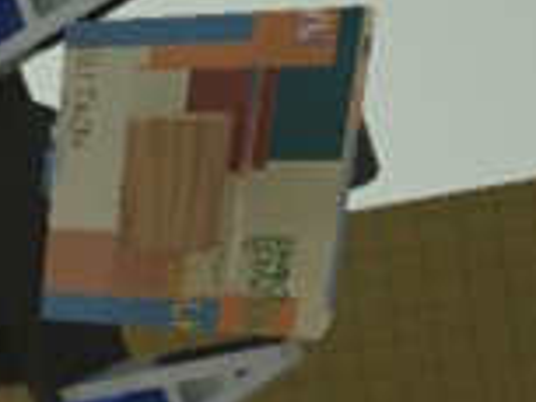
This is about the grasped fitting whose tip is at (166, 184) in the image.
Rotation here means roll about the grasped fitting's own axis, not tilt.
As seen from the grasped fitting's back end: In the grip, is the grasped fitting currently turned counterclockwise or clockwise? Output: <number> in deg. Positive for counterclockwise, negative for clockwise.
24.4
